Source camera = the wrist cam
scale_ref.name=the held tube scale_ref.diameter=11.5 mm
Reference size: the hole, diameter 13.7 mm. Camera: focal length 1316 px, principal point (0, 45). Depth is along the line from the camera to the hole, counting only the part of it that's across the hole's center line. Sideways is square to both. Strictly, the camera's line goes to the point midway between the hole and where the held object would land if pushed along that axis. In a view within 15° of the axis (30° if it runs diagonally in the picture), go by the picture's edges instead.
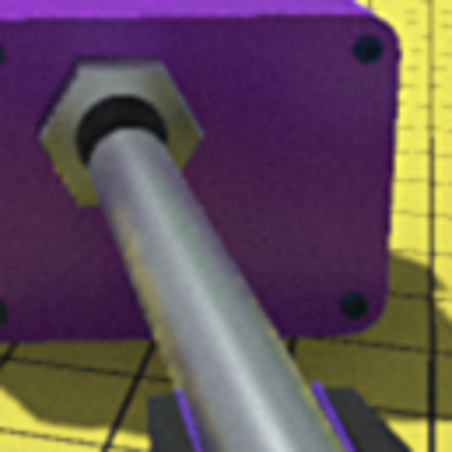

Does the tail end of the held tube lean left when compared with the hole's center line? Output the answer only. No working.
no
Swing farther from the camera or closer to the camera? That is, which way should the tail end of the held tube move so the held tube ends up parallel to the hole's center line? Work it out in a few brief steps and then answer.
If it were straight, the held tube would be seen about 20° from end-on
It's seen about 22° from end-on
Its tail end leans 22 - 20 = 2° farther from the camera, so its tip points closer to the camera
Final answer: closer
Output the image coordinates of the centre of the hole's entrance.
(121, 138)
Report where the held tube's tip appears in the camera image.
(129, 167)
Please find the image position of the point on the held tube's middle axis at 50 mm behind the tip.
(209, 329)
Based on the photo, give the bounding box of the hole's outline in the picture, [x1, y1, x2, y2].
[75, 94, 167, 182]
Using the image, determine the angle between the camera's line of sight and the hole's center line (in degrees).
18 degrees
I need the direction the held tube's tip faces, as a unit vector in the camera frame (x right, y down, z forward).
[-0.07, -0.25, 0.97]
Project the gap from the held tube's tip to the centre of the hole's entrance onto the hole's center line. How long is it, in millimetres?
8.4 mm
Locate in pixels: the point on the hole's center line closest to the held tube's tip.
(128, 156)
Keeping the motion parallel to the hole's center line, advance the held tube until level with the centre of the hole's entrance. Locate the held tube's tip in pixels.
(122, 149)
